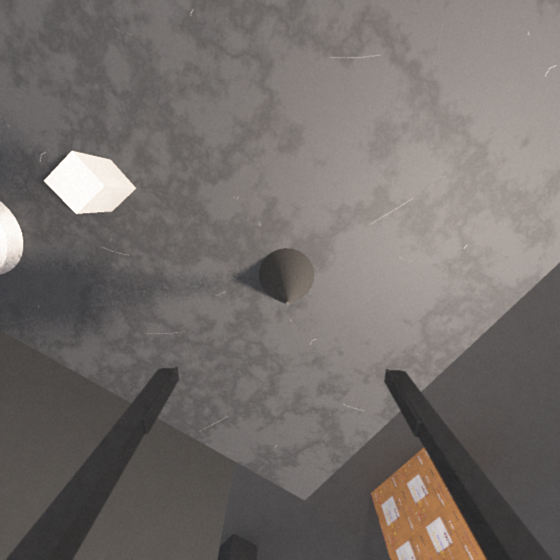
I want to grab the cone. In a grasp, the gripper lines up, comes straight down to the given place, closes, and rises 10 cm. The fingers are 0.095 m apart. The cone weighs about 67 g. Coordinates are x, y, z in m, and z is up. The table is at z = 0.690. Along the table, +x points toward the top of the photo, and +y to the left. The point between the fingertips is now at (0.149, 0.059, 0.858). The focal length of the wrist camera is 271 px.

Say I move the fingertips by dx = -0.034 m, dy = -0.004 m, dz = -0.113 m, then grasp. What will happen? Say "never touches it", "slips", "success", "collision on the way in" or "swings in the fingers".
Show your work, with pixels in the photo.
Open fingertips: (233, 328) and (339, 329)
Their height above the table: 0.055 m
Way in: clear.
Between the pads: nothing. They close 0.021 m to the side of it.
Answer: never touches it

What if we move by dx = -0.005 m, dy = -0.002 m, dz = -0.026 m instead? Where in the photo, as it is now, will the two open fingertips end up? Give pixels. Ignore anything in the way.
(200, 351) and (370, 353)

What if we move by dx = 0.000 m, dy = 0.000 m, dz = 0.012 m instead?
(168, 390) and (394, 392)

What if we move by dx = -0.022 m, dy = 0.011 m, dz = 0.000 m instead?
(161, 411) and (357, 413)

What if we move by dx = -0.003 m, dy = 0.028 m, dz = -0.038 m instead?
(155, 338) and (313, 340)

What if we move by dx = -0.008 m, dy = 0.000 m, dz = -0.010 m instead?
(187, 374) and (375, 376)

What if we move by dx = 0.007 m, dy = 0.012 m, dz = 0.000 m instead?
(150, 359) and (359, 361)

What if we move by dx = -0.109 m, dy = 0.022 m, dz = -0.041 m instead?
(185, 468) and (316, 469)

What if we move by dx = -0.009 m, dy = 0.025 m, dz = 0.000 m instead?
(128, 389) and (329, 391)
